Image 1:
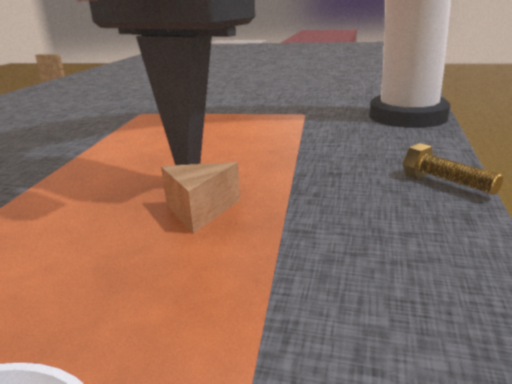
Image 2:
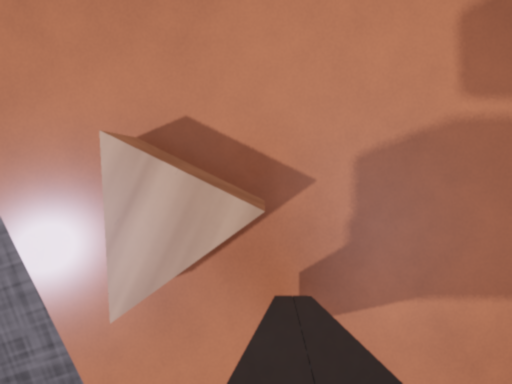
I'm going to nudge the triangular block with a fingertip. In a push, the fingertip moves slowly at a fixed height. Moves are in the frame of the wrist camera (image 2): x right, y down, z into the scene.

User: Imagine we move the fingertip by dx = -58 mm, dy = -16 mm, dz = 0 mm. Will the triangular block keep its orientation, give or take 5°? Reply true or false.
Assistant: false

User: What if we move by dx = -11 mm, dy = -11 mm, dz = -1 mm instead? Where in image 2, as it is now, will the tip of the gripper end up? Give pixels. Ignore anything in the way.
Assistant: (261, 286)
